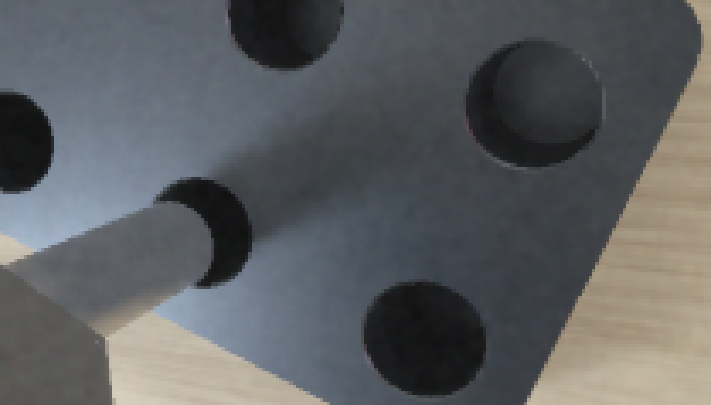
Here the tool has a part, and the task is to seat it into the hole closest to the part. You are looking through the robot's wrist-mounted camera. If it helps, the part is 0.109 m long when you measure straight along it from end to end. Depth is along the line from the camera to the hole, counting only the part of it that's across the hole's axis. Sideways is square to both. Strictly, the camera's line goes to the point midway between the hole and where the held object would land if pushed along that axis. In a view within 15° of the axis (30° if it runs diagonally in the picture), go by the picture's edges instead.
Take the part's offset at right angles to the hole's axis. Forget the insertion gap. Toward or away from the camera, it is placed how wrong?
Too far away from the camera
